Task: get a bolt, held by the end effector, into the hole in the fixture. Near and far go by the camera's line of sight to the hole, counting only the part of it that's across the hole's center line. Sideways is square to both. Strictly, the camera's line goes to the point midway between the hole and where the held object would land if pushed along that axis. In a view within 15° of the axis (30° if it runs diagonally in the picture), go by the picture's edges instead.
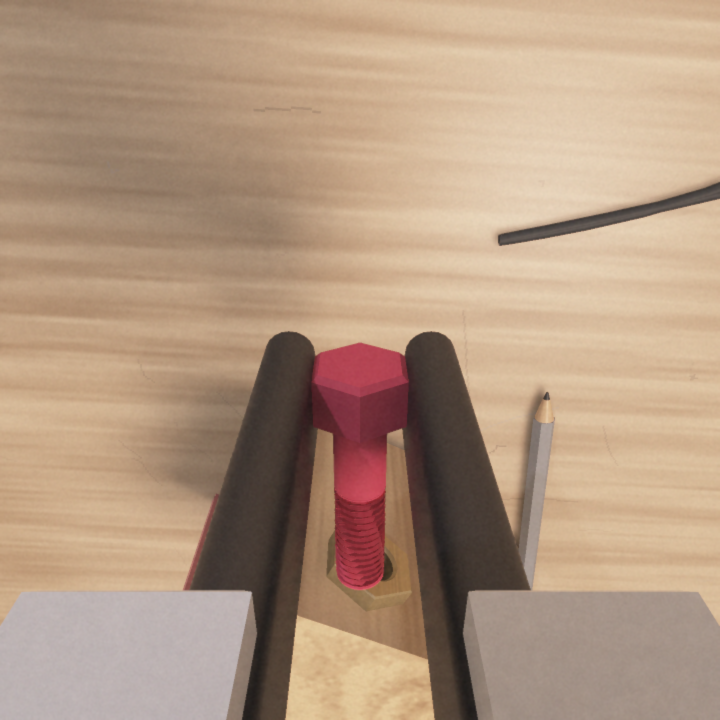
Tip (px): (359, 571)
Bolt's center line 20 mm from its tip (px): (359, 496)
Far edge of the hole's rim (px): (382, 546)
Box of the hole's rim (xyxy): [353, 539, 394, 578]
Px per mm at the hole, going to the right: 4.4
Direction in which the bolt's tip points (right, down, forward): [0.00, 0.88, 0.47]
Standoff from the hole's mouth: 7.7 mm
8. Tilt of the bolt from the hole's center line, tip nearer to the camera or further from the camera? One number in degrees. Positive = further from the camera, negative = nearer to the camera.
13.9
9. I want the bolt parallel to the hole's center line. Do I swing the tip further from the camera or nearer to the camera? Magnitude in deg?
13.9° nearer
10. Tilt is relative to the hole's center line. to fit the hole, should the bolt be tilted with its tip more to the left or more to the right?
left
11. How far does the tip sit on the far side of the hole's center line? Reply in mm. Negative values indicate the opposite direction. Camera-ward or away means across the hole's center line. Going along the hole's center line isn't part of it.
-15.5
